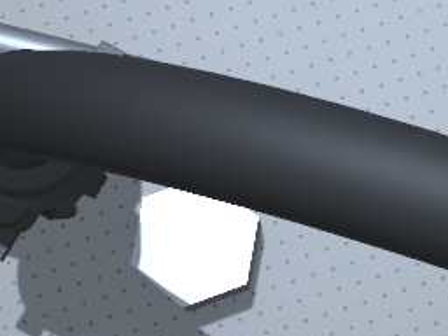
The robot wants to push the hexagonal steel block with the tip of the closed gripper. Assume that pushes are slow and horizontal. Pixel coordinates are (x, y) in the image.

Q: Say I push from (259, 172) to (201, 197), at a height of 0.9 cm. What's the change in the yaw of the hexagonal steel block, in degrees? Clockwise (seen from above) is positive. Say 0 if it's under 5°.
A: -20

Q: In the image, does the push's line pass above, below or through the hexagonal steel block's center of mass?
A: Above it

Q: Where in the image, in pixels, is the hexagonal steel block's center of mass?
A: (197, 244)

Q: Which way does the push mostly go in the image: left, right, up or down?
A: left
